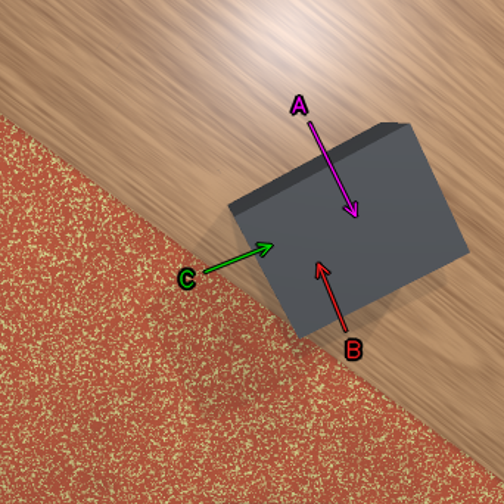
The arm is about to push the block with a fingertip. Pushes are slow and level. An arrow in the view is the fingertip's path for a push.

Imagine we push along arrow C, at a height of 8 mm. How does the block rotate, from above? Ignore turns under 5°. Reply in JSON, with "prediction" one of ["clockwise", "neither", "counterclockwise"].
{"prediction": "neither"}

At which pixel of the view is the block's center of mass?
(341, 227)

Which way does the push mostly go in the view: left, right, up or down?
right

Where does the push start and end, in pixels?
From (205, 272) to (270, 245)
